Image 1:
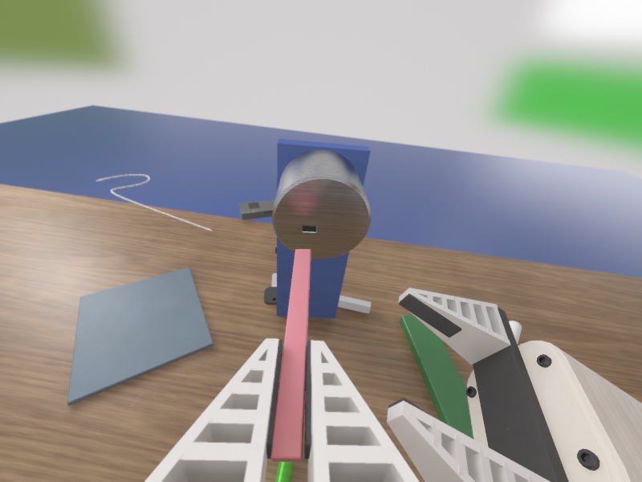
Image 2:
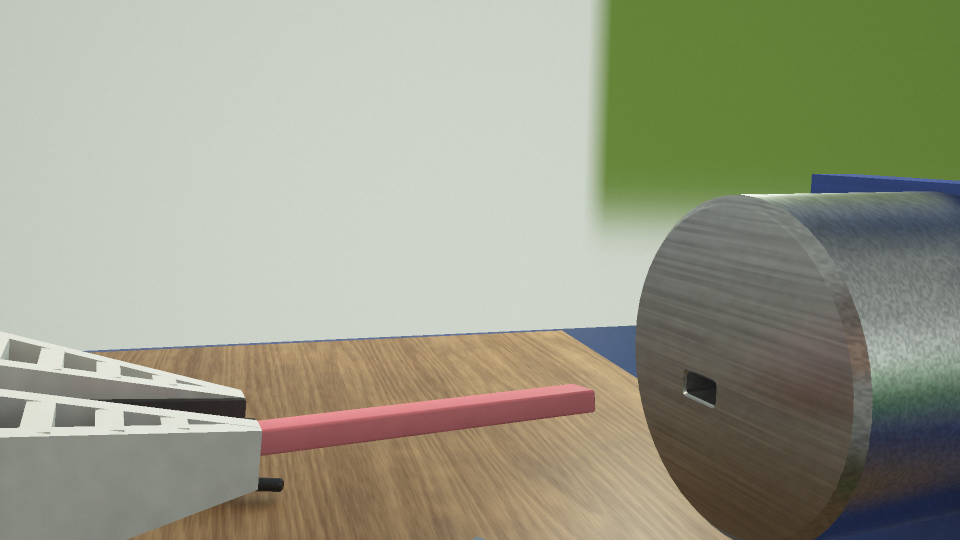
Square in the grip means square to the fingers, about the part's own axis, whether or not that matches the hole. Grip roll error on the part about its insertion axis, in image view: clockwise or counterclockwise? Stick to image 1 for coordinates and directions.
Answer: counterclockwise
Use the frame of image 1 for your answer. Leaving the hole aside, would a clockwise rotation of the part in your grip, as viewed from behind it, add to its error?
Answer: No
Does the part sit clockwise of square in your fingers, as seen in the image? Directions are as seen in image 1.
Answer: No
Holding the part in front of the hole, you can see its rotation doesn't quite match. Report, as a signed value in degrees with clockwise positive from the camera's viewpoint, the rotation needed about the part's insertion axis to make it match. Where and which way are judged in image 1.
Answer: +8 degrees
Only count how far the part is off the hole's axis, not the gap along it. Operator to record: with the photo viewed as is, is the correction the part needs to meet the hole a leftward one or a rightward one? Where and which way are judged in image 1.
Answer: Rightward
